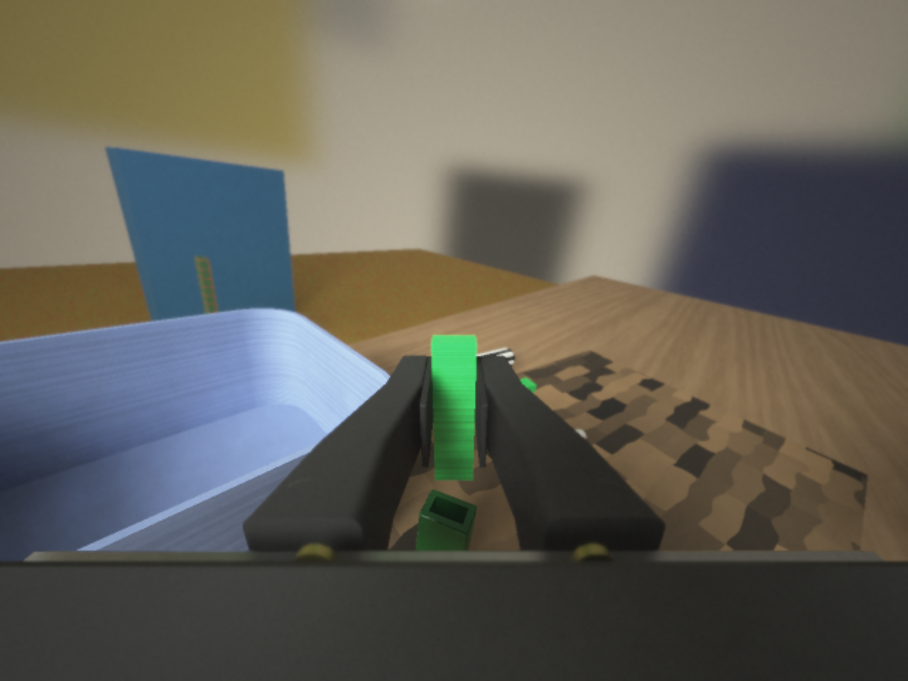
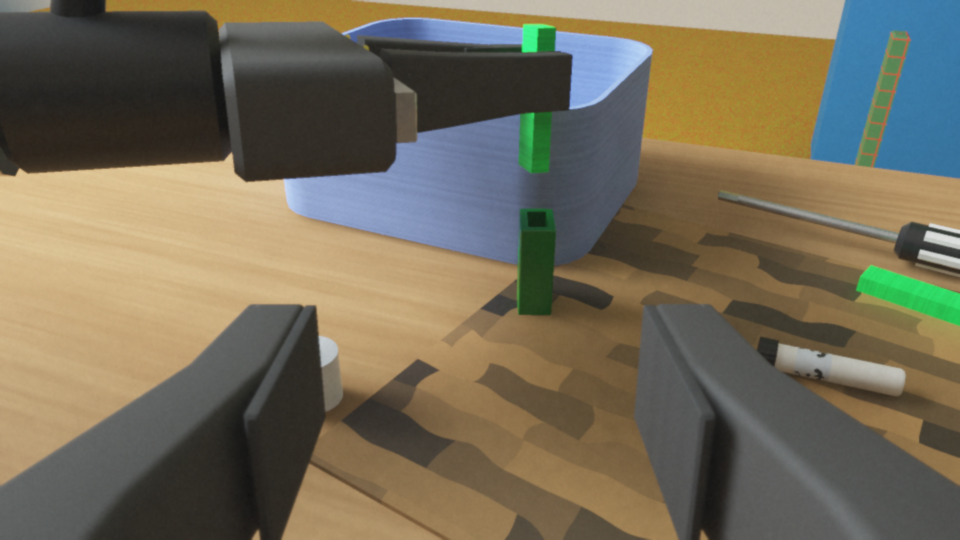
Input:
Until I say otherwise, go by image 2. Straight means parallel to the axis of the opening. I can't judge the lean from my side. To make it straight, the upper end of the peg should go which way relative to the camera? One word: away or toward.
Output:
toward
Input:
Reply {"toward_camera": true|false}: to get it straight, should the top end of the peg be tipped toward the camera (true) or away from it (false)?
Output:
{"toward_camera": true}
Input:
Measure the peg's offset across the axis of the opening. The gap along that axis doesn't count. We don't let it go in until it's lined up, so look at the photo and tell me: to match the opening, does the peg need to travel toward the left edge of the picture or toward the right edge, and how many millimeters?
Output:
Toward the right edge, 2 mm
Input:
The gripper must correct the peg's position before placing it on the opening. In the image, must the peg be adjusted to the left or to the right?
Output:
To the right
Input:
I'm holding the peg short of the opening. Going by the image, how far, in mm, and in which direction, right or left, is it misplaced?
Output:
2 mm, left
